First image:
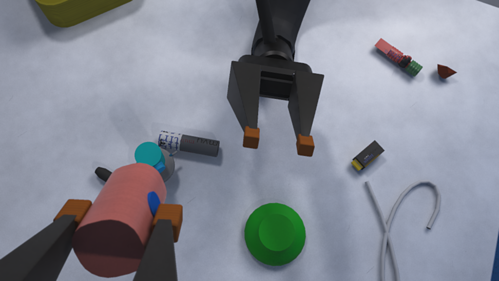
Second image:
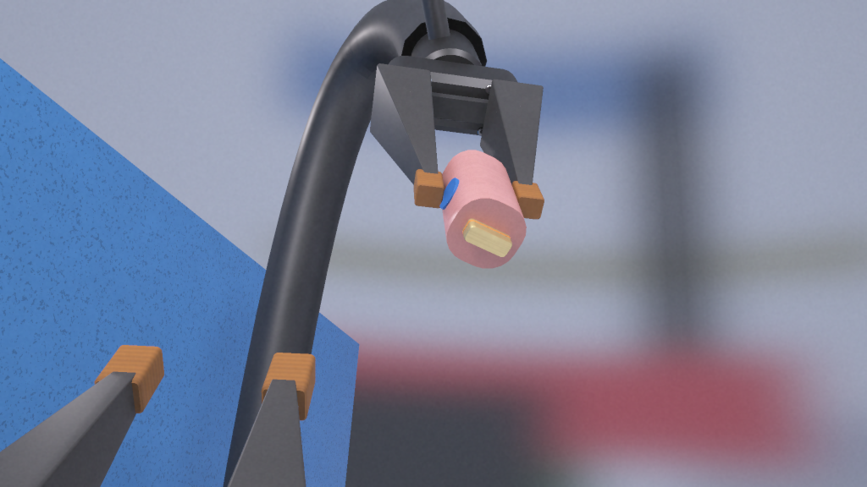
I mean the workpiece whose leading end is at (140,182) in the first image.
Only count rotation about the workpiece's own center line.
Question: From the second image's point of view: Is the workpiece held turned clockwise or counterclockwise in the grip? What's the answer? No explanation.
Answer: Clockwise
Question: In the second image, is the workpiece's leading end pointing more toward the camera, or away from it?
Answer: Toward
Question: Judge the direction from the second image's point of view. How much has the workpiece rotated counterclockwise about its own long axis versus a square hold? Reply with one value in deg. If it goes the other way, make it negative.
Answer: -19.7
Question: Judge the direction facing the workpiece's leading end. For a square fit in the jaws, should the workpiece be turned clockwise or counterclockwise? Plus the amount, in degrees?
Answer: Counterclockwise, 19.7°
